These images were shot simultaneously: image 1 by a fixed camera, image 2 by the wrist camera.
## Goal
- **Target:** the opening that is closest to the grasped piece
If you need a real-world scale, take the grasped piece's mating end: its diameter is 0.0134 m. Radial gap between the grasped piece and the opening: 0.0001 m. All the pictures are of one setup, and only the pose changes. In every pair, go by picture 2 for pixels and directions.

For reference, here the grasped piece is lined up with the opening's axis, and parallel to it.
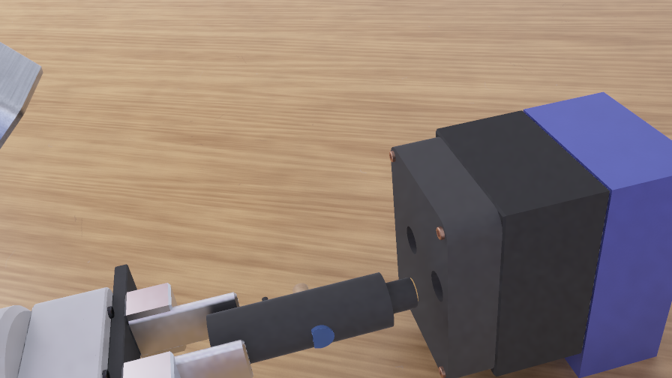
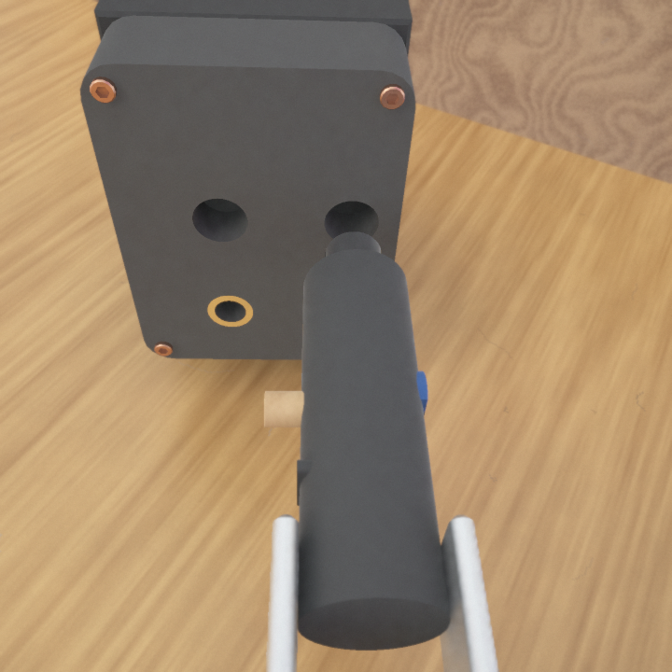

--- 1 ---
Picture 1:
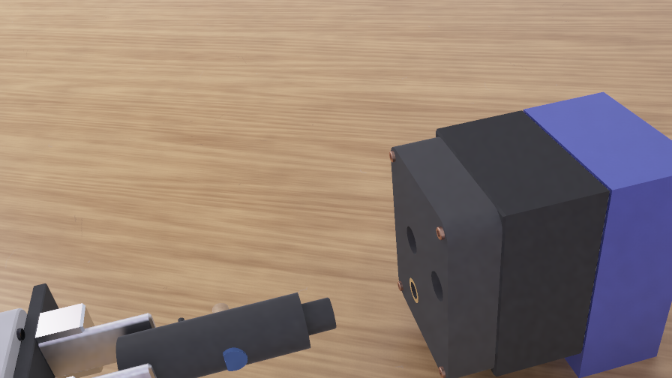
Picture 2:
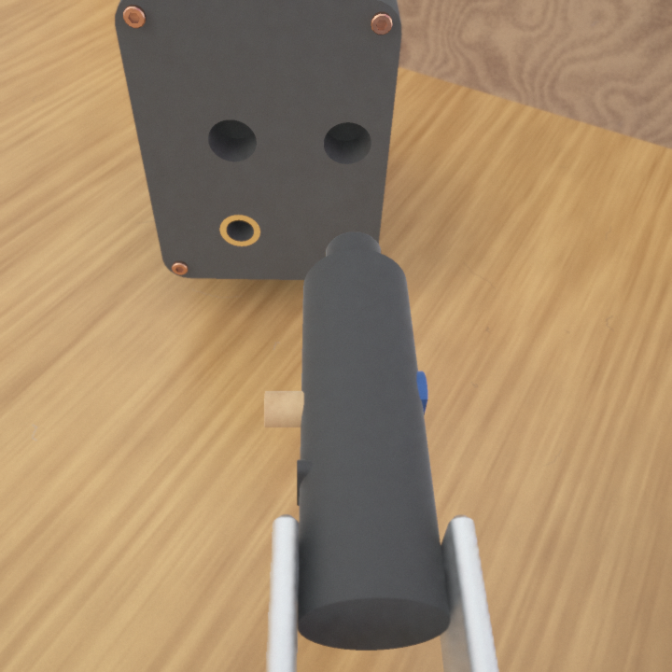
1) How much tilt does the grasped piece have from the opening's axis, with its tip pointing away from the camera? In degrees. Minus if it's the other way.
0
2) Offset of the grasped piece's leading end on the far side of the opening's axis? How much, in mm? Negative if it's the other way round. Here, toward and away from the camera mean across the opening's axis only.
0
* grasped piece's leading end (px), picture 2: (353, 252)
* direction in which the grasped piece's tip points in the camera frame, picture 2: [-0.02, -0.74, 0.67]
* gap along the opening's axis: 47 mm
